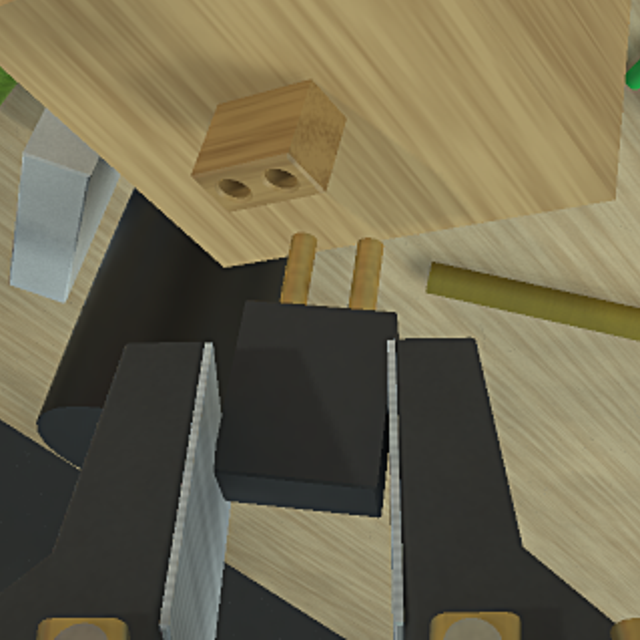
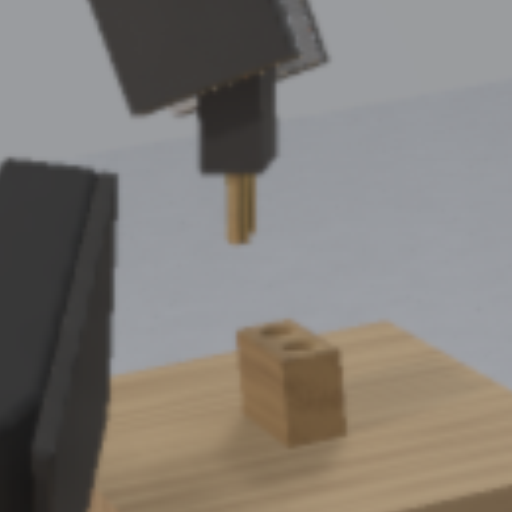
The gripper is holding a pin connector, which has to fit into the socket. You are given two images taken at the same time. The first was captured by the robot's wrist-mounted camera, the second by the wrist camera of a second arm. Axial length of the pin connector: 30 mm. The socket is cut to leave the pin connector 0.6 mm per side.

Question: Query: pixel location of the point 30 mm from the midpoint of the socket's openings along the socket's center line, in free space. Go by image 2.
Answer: (269, 129)

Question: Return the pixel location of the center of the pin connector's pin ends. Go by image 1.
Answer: (337, 241)

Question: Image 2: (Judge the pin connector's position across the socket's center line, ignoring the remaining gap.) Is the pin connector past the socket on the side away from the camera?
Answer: Yes

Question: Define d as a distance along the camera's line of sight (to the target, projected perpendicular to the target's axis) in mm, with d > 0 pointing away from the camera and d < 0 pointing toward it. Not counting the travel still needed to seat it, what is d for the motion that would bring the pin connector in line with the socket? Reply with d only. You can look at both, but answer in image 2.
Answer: -15.0

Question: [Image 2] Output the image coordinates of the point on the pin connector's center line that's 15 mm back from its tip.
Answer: (238, 136)

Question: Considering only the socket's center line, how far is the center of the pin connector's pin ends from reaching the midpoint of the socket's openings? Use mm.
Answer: 10.9 mm

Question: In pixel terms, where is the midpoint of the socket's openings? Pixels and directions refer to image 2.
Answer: (286, 337)

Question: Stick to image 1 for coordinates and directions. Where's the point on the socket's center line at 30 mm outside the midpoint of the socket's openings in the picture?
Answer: (186, 397)

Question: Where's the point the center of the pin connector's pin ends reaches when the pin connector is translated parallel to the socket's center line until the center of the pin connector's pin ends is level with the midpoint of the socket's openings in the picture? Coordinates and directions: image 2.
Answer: (248, 309)

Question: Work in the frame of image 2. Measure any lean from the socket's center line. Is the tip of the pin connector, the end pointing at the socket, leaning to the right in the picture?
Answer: No

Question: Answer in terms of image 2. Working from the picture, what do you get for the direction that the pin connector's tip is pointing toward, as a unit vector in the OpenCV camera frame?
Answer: [0.04, 0.99, 0.15]

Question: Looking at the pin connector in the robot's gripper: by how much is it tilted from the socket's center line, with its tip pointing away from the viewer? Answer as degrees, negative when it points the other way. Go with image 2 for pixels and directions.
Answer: -4.5

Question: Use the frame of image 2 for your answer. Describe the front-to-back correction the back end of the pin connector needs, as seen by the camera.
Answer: Leaning toward the camera

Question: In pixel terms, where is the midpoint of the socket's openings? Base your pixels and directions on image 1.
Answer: (256, 186)

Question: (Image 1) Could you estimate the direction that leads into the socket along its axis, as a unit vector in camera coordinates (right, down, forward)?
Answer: [0.21, -0.73, 0.66]

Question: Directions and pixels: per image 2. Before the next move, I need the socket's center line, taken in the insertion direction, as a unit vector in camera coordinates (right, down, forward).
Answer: [0.10, 0.97, 0.23]

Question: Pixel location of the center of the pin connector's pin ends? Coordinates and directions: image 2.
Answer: (242, 238)

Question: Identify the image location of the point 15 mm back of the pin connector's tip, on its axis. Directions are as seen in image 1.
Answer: (318, 360)

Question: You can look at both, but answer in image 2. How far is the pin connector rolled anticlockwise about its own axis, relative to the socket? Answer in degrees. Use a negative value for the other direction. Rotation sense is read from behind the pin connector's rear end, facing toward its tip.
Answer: -29.9

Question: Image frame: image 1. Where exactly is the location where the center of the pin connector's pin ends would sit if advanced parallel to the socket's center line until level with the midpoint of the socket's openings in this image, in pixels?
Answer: (356, 168)
